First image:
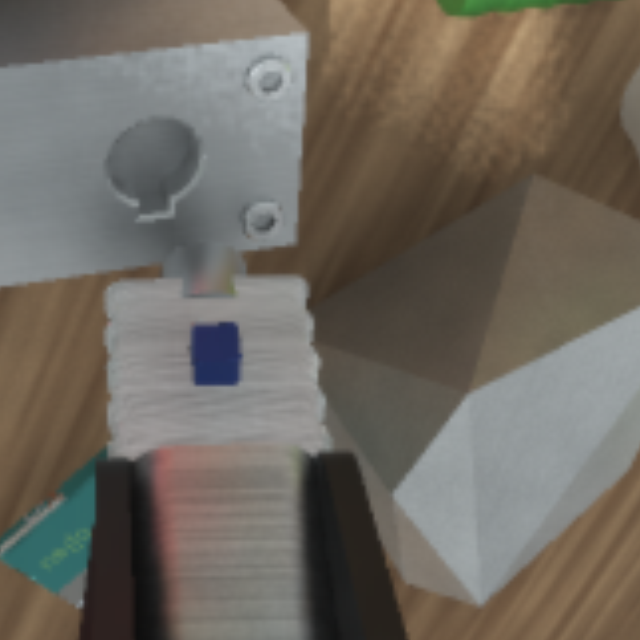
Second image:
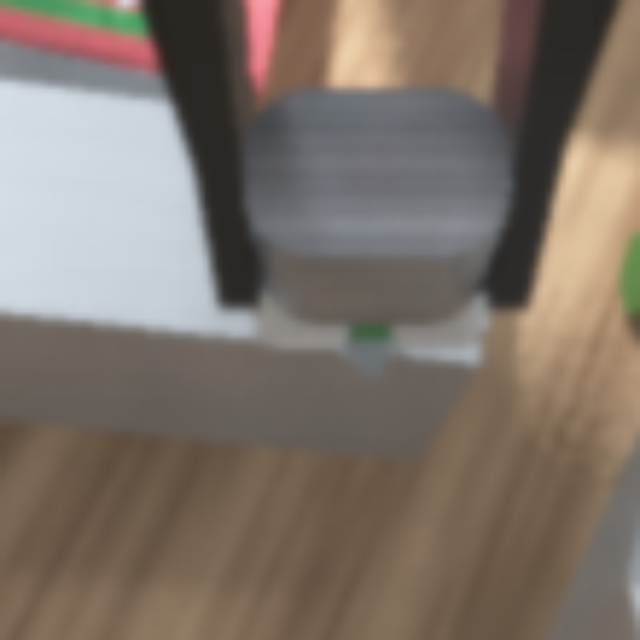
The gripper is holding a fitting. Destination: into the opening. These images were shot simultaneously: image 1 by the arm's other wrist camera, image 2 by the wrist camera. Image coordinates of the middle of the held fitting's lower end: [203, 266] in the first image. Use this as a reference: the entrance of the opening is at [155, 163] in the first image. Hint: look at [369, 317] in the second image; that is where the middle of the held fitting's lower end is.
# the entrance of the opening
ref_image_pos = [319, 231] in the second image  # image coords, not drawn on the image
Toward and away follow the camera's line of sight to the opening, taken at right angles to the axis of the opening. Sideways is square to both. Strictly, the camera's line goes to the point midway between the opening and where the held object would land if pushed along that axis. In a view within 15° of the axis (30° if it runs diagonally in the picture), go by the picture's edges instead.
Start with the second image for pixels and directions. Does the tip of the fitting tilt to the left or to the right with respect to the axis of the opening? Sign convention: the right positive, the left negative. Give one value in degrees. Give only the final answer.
5
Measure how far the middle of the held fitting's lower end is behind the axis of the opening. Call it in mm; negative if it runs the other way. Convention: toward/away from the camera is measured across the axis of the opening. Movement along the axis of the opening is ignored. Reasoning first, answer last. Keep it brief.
The second image: tip at [369, 317], opening at [319, 231]
The first image: tip at [203, 266], opening at [155, 163]
Let g be the gap along the axis, d the offset away from the second image's camera, and s the offset to the right in the second image
s ≈ 9.6 mm
In the second image it looks -7.3 mm out along the axis: 0.55 g + 0.83 d - 0.04 s = -7.3
In the first image it looks 15.2 mm out along the axis: 0.54 g - 0.61 d + 0.57 s = 15.2
Solving: g = 4.9 mm, d = -11.6 mm
Final answer: -11.6
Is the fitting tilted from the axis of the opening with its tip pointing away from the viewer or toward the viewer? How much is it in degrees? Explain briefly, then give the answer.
Tip at [369, 317]
50 mm back along its center line: [375, 203]
If it were straight, that would be at [491, 61]
The difference has a component of 153.5 px toward the viewer
At about 8.85 px/mm, that's 153.5 / 8.85 = 17.3 mm
Its rear end leans asin(17.3 / 50) = 20° that way, so its tip points away from the viewer
Final answer: Away, 20°
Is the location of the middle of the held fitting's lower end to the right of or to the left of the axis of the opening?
Right
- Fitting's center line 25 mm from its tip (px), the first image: [217, 429]
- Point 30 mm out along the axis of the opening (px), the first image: [224, 292]
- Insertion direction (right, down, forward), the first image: [-0.23, -0.46, 0.86]
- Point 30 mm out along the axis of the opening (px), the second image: [373, 89]
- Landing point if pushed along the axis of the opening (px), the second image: [360, 336]
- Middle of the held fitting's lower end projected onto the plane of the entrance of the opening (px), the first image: [193, 247]
